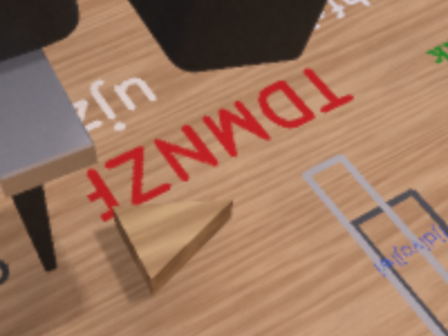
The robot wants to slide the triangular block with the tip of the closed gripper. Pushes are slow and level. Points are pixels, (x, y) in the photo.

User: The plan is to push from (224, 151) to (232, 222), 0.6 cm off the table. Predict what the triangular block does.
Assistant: It slides, and turns clockwise by about 20° (seen from above).
